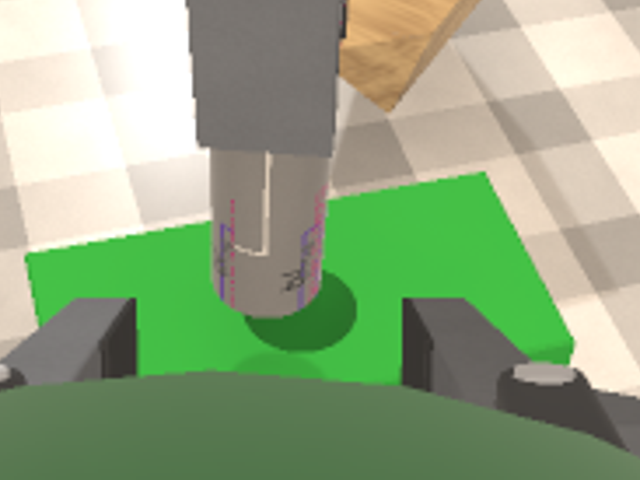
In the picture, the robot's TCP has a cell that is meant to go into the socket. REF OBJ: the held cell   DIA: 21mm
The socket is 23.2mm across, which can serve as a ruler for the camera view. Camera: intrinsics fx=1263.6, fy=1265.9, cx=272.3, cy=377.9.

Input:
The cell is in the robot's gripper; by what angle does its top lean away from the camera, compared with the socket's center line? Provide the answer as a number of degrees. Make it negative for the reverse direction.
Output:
1
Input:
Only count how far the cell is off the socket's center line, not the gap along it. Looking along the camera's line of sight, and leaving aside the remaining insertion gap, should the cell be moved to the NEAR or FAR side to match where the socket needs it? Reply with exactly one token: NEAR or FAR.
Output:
FAR
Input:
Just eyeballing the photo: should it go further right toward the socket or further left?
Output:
It should go further right.
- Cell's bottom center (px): [266, 278]
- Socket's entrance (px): [300, 307]
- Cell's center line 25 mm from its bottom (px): [269, 181]
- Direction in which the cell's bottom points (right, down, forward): [-0.03, 0.63, 0.78]
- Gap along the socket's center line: 11.8 mm
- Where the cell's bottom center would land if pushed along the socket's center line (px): [265, 318]
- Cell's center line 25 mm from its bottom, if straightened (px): [267, 182]
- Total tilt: 1 degree
